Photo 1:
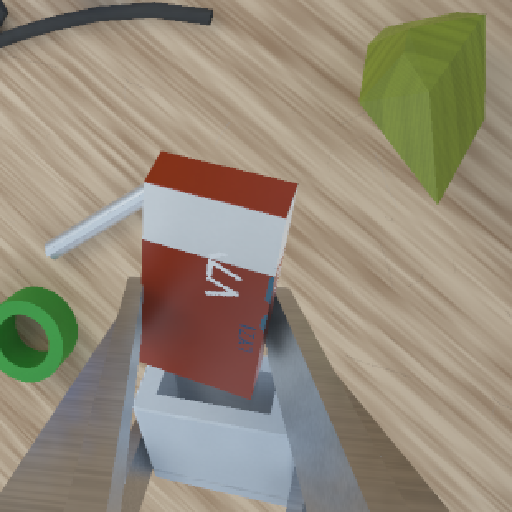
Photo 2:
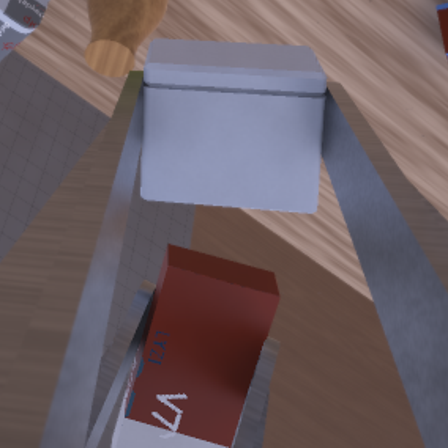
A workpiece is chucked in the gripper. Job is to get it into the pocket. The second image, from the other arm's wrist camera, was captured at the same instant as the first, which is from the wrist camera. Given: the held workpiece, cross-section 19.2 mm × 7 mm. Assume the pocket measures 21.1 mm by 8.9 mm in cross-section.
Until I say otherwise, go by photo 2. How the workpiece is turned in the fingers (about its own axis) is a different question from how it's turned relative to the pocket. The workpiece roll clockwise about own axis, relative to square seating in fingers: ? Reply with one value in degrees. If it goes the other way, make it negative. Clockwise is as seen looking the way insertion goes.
+16.4

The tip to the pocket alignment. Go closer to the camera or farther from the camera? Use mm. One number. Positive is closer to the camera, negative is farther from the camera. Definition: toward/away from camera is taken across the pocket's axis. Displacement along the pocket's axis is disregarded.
-6

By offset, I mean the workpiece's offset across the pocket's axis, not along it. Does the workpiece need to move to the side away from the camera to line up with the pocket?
Yes
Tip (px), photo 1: [199, 364]
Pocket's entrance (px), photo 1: [217, 384]
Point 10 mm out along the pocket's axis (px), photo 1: [209, 349]
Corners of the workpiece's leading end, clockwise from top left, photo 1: [153, 331], [260, 366], [250, 400], [139, 362]
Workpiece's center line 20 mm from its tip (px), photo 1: [208, 289]
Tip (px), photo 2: [222, 269]
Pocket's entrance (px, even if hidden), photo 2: [225, 184]
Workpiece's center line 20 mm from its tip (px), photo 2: [192, 366]
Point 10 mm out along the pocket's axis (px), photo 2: [223, 236]
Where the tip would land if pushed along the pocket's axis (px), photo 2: [225, 200]
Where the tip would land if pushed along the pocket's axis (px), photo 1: [210, 409]

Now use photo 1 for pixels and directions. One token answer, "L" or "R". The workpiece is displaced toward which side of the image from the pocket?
L
